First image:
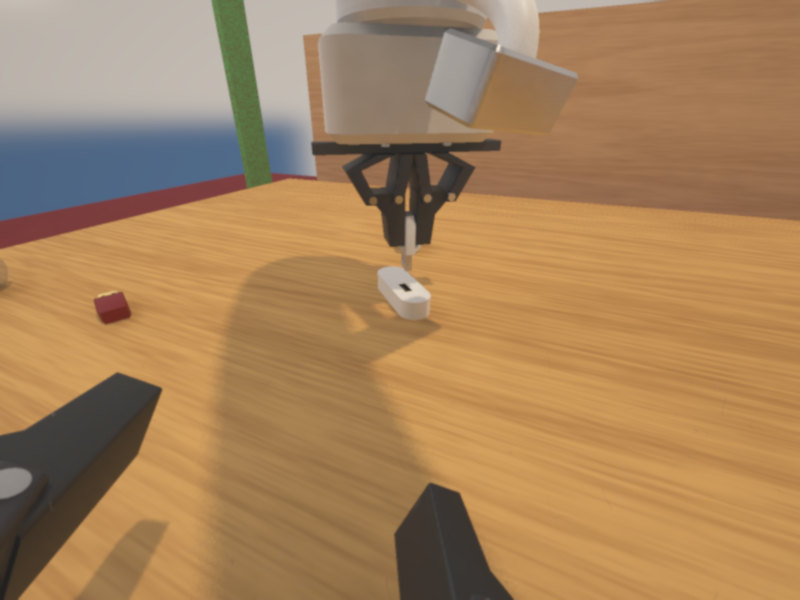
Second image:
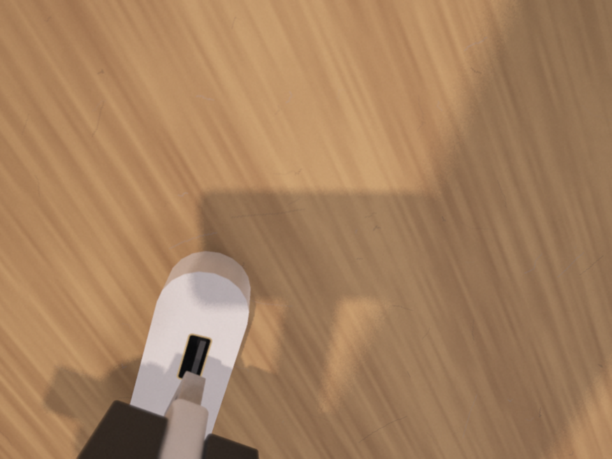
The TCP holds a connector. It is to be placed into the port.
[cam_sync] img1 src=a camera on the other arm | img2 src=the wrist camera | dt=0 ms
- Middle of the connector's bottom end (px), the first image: (406, 267)
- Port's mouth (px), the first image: (405, 287)
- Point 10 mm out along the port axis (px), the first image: (405, 274)
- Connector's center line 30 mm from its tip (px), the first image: (407, 224)
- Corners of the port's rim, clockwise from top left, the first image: (398, 284), (405, 283), (412, 290), (405, 292)
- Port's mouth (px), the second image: (194, 358)
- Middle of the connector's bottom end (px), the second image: (185, 395)
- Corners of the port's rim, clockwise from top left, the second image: (190, 334), (211, 339), (198, 382), (177, 377)
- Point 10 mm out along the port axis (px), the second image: (188, 384)
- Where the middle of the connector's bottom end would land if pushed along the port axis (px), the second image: (195, 354)
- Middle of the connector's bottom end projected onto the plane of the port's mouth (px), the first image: (405, 288)

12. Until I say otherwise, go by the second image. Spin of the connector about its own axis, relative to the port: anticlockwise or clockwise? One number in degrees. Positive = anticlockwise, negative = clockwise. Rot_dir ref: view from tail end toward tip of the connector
-9

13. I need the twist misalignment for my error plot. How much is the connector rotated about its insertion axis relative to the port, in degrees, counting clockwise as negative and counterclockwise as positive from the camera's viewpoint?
-9°

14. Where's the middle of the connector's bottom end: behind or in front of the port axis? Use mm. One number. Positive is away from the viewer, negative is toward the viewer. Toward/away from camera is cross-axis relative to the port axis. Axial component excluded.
-1.1

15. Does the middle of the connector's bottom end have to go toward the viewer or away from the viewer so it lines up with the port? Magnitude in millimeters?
Away, 1.1 mm
